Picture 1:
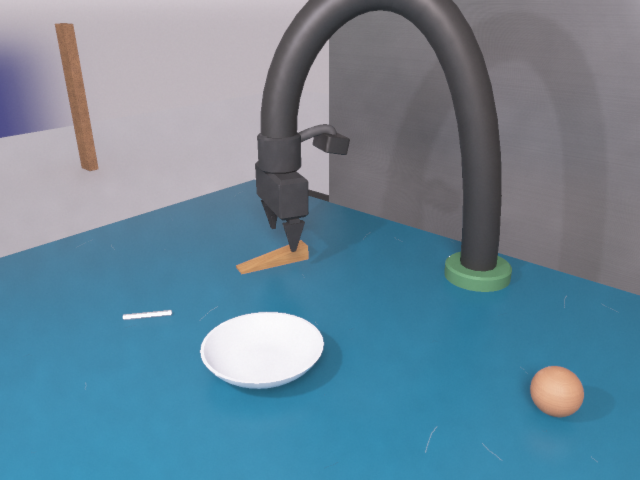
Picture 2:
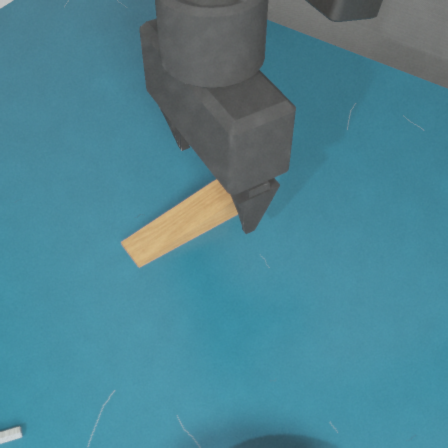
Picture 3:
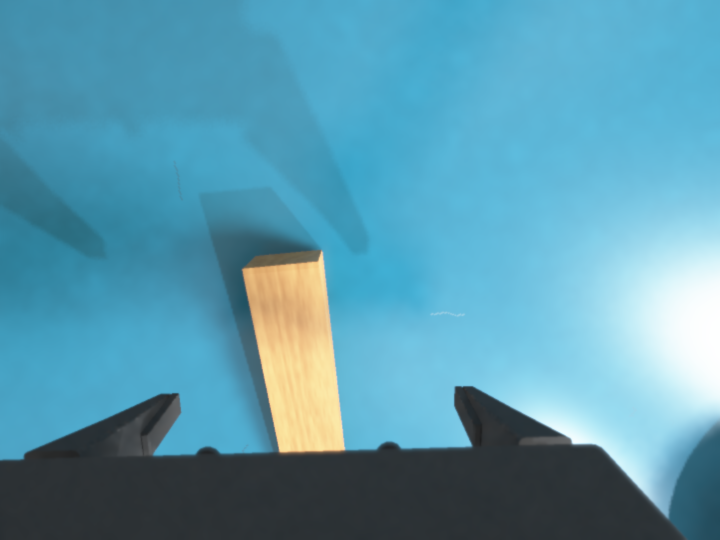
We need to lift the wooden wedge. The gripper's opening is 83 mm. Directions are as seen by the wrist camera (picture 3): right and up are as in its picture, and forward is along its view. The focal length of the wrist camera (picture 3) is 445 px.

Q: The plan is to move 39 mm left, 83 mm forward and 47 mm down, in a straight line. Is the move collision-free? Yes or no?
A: No

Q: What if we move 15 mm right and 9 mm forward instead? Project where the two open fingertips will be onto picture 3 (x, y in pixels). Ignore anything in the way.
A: (239, 393) and (493, 387)

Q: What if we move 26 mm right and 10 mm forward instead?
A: (272, 393) and (525, 386)

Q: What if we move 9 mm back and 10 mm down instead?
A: (168, 448) and (460, 440)

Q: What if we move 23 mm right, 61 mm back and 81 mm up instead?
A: (173, 22) and (667, 20)

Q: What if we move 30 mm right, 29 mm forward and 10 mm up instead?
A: (294, 350) and (518, 345)

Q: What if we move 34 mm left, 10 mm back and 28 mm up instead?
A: (43, 311) and (340, 305)

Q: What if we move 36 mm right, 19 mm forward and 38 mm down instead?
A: (307, 496) and (545, 489)
